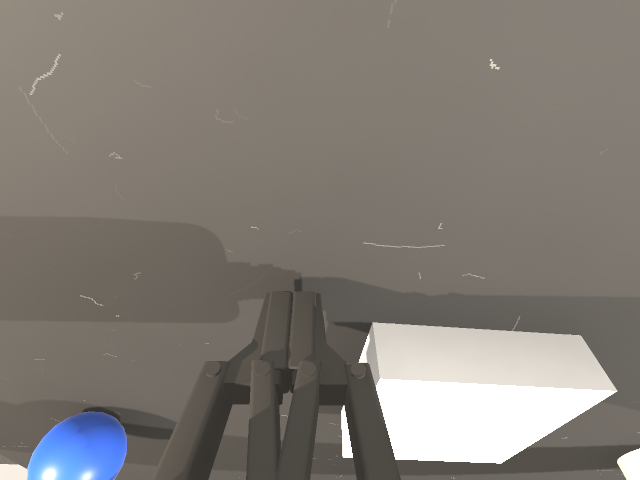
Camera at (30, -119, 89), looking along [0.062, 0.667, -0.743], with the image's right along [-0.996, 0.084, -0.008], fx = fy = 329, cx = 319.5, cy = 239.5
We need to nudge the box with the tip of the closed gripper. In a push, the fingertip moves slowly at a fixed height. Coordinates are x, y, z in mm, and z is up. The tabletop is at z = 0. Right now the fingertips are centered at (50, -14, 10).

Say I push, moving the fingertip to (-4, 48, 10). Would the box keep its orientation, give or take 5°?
No
